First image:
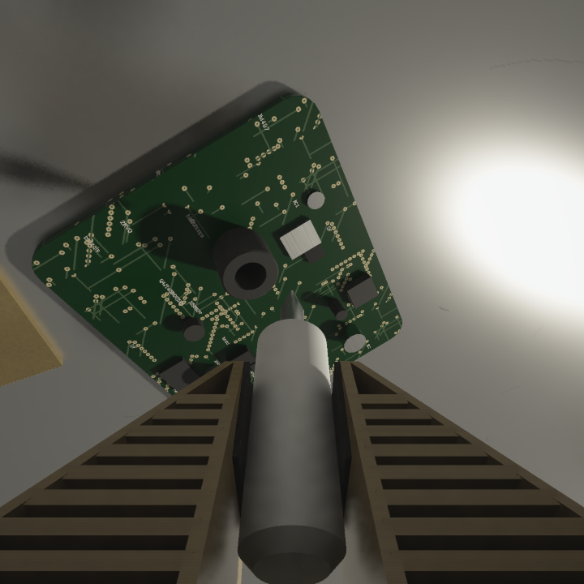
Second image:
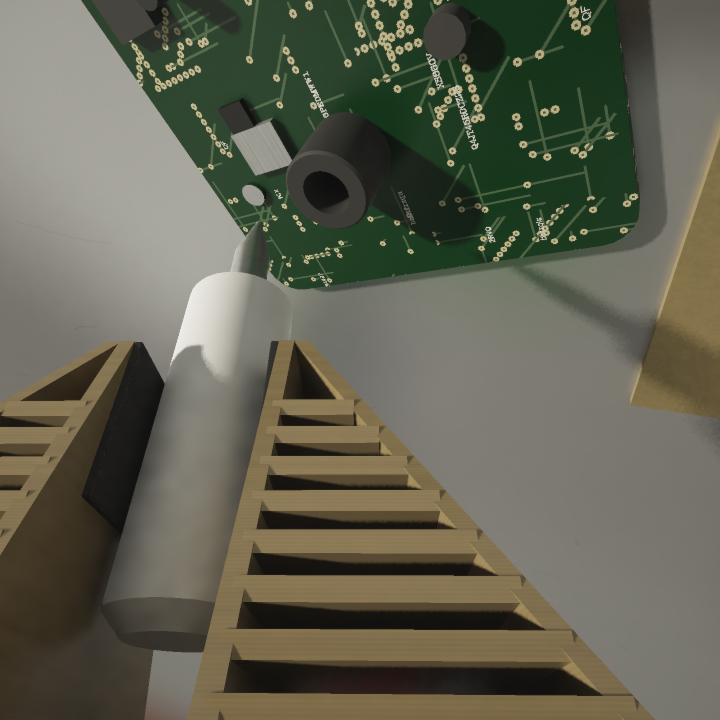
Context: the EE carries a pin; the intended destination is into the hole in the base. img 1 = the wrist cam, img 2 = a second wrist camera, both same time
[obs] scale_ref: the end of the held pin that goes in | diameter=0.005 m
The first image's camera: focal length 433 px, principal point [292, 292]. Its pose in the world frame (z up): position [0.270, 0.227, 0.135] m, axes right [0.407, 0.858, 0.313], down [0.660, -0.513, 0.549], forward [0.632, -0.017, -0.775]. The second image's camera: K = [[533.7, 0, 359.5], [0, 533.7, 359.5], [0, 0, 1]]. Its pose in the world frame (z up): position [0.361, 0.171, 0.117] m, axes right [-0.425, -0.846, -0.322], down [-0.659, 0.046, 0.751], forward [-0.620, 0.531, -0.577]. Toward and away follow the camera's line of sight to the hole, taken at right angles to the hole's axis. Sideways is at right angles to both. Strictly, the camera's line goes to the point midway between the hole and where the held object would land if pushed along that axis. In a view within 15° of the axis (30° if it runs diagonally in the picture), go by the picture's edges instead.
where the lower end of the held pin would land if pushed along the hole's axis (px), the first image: [279, 270]
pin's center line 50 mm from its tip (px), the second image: [191, 561]
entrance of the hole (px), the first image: [250, 276]
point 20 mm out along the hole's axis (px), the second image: [273, 277]
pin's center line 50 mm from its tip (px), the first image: [291, 513]
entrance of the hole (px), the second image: [325, 193]
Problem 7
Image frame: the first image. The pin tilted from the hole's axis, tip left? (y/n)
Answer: no
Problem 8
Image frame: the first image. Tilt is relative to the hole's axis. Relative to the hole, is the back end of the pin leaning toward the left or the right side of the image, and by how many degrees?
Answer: Toward the left side, 17 degrees
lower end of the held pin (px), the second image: [259, 223]
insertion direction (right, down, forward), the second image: [0.32, -0.75, 0.58]
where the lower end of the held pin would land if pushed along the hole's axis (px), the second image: [284, 187]
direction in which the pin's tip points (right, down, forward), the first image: [0.00, -0.58, 0.82]
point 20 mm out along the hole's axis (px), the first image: [274, 328]
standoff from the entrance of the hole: 9.4 mm
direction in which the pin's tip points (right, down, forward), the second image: [0.01, -0.79, 0.62]
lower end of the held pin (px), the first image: [291, 291]
